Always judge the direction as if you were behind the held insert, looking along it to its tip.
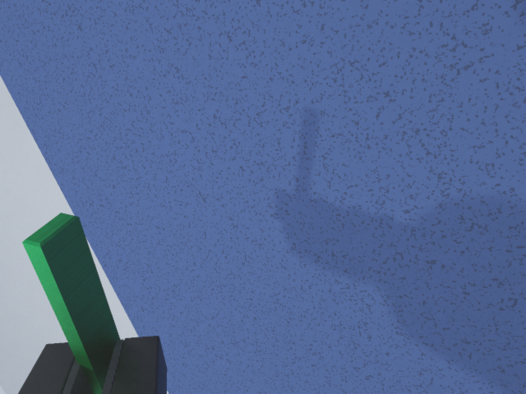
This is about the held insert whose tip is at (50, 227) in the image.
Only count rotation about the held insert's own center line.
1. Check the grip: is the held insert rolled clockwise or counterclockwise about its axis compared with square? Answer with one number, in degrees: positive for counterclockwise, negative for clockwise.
23.7
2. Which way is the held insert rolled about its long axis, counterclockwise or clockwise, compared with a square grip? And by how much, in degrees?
counterclockwise, 23.7°
